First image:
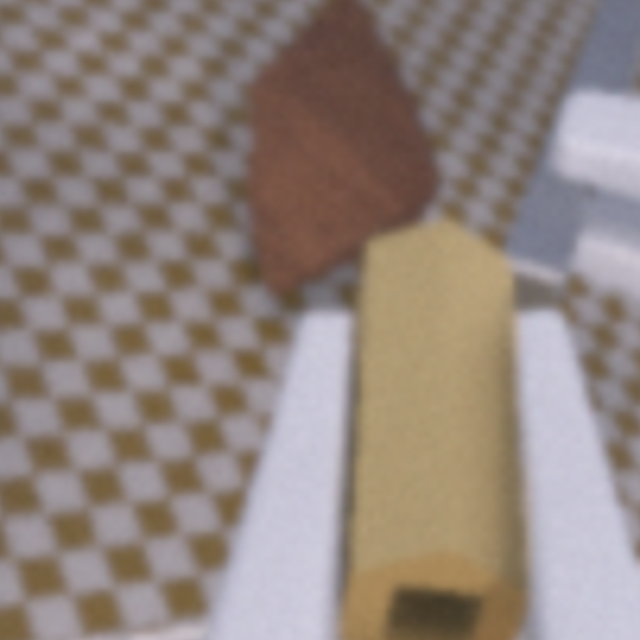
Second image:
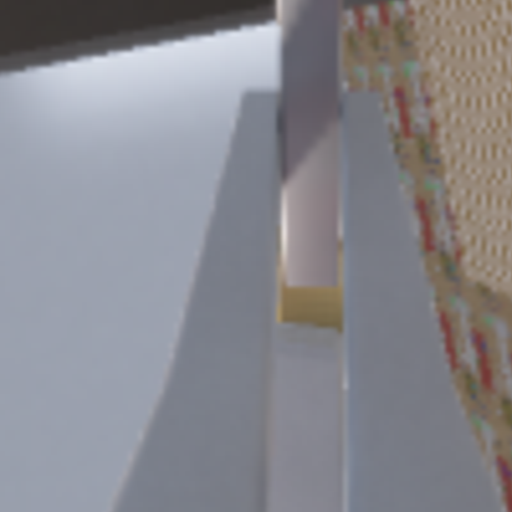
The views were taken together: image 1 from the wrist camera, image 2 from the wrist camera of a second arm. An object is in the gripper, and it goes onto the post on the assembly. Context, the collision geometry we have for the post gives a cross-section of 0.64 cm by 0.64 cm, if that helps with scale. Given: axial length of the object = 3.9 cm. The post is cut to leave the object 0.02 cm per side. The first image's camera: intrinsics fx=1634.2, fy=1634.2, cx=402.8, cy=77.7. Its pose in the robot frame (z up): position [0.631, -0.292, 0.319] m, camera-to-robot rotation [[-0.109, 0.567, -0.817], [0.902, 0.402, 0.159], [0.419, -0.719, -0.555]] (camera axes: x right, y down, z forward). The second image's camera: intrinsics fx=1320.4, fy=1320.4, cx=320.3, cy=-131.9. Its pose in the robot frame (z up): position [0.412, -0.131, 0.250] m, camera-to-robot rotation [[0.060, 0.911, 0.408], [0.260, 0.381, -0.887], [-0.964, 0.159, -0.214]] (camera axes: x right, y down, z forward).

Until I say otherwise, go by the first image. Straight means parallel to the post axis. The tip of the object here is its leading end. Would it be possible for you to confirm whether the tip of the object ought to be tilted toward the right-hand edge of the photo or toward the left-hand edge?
It ought to be tilted toward the right-hand edge.
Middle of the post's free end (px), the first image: (524, 295)
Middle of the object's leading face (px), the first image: (432, 280)
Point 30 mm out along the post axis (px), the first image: (444, 522)
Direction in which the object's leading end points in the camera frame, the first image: [0.02, -0.54, 0.84]
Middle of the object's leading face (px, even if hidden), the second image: (313, 220)
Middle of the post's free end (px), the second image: (311, 267)
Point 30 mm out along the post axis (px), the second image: (312, 419)
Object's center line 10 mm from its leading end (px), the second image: (314, 289)
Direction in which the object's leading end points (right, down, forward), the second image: [-0.01, -0.94, -0.33]
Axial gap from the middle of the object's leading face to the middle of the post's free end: 1.8 mm
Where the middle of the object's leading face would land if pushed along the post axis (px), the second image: (313, 210)
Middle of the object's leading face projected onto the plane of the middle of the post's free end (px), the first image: (437, 269)
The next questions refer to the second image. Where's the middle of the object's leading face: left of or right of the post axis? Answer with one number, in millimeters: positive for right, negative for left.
0.2
